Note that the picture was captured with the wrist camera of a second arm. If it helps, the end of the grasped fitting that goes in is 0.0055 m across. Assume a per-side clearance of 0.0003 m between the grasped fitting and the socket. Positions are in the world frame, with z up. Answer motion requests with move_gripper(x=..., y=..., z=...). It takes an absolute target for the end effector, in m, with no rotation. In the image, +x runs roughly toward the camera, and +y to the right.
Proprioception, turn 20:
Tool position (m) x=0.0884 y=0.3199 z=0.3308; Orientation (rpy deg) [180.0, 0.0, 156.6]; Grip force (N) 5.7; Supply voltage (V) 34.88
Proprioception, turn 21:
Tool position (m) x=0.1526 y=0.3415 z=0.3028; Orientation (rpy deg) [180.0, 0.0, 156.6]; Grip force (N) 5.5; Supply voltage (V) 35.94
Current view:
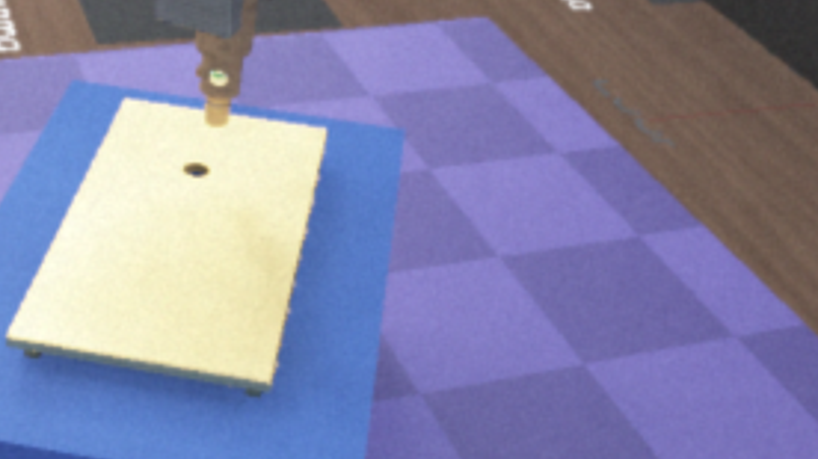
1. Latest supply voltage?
35.94 V

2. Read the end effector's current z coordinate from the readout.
0.3028

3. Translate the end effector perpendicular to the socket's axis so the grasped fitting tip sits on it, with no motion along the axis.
move_gripper(x=0.1529, y=0.3378, z=0.3028)

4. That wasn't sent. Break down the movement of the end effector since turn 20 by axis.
x=0.0642 y=0.0216 z=-0.0280
